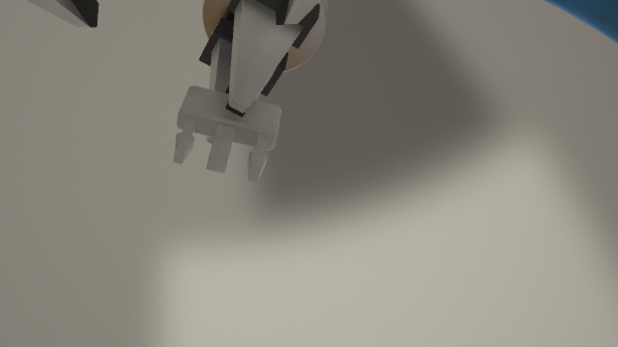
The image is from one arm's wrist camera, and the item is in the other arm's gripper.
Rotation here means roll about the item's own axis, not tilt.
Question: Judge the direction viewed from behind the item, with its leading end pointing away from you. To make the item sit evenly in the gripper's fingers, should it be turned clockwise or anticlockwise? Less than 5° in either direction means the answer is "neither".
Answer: anticlockwise
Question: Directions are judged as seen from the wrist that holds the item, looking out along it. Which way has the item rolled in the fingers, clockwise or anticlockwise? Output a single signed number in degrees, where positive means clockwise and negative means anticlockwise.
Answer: 16
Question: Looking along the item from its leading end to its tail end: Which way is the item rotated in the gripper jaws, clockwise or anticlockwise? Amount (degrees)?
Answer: anticlockwise, 16°
